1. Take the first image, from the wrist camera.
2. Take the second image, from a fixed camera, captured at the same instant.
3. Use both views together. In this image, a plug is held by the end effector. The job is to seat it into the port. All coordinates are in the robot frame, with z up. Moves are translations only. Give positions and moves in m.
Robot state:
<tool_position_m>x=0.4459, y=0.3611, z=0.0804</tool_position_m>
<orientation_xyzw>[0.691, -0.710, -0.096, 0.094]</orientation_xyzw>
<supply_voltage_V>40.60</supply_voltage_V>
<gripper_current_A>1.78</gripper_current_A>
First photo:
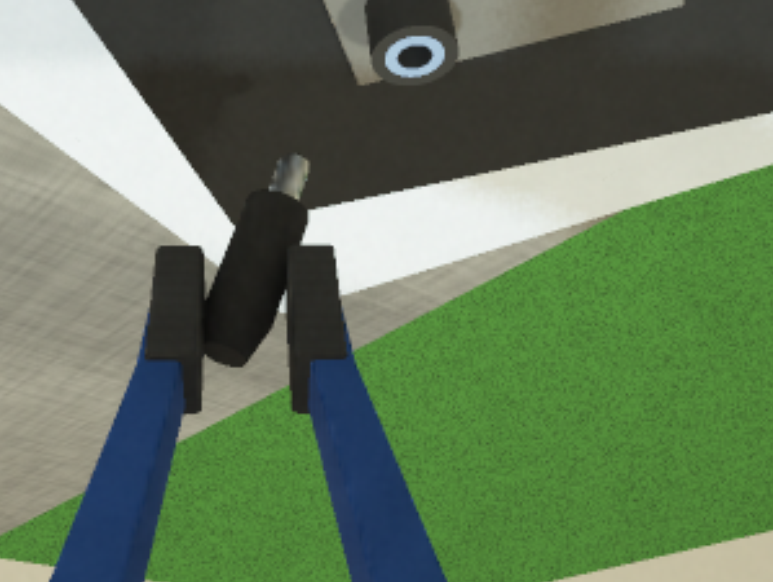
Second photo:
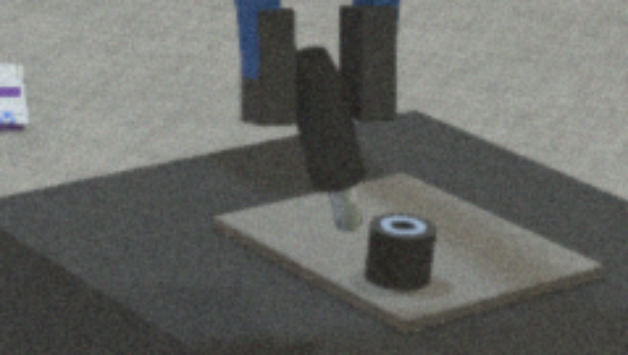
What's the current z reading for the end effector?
0.0804

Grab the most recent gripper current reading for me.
1.78 A

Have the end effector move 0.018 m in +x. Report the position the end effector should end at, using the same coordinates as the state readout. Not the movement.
x=0.4639, y=0.3611, z=0.0804
